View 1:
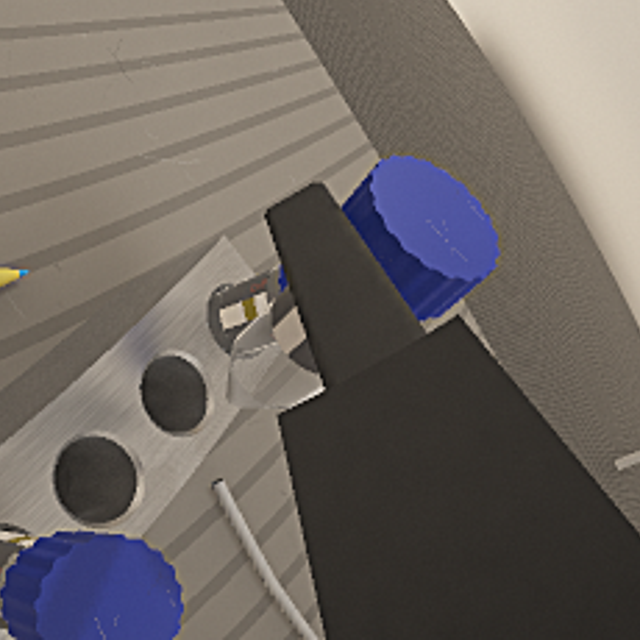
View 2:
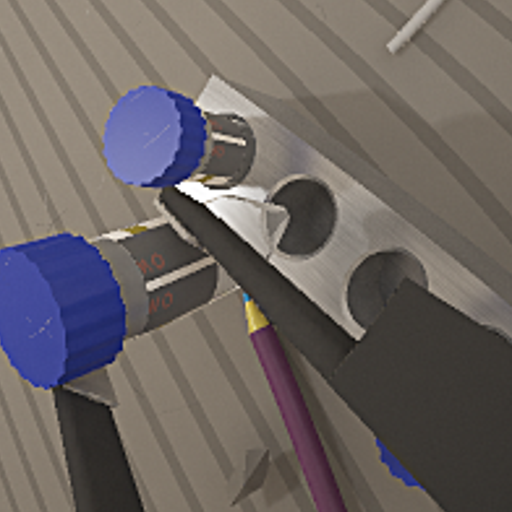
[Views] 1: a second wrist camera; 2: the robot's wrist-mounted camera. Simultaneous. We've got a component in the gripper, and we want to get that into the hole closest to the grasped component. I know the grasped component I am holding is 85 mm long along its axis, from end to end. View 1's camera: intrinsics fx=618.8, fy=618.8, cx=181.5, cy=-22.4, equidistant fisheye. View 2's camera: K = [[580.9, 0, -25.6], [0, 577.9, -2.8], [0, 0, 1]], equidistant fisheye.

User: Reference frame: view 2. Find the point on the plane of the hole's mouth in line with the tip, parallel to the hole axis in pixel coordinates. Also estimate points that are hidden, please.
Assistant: (313, 216)
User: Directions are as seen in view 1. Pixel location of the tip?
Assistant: (236, 397)
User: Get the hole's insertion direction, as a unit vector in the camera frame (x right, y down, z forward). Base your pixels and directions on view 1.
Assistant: [-0.63, 0.60, 0.50]
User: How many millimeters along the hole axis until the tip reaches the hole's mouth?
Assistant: 24.7 mm
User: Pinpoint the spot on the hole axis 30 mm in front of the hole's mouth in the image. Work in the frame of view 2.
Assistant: (255, 217)
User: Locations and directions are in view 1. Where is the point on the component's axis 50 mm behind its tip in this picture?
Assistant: (338, 311)
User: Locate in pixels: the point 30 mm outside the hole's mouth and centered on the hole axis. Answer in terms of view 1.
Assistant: (249, 375)
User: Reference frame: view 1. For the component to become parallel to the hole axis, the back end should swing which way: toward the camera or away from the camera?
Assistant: away
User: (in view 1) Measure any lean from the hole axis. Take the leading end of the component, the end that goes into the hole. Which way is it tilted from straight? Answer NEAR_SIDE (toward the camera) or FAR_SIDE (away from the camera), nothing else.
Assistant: FAR_SIDE
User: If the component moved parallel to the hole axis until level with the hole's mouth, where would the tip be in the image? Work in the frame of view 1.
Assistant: (178, 409)
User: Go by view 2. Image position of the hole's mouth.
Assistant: (297, 217)
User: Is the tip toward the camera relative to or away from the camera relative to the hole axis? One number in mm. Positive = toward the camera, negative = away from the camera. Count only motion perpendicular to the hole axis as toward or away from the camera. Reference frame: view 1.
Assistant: 1.8
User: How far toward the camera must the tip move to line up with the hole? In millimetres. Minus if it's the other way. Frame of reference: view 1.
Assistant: -1.8
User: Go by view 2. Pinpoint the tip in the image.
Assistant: (280, 216)
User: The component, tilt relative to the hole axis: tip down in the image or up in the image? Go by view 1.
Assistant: down
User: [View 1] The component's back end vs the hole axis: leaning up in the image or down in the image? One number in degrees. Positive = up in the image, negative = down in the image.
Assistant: 15
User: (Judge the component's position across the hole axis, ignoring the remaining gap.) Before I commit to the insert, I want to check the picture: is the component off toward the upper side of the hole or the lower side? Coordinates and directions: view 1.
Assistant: It's off toward the lower side in the picture.
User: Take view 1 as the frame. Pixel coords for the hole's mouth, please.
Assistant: (178, 393)
